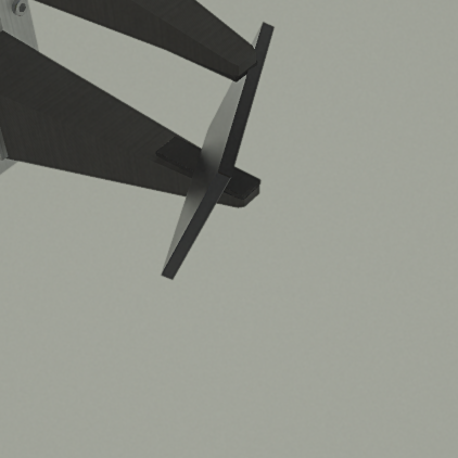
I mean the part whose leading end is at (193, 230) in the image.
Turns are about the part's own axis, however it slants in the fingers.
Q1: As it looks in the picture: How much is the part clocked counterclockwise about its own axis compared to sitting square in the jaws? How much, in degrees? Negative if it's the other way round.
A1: -24
